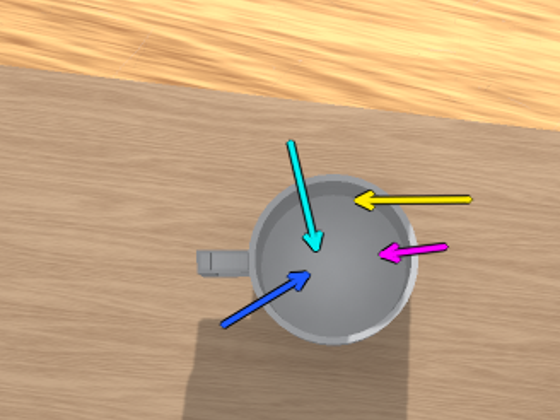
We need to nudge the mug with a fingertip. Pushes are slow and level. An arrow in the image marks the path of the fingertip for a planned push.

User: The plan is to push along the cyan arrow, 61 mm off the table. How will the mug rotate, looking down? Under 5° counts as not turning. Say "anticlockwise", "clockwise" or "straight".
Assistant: straight
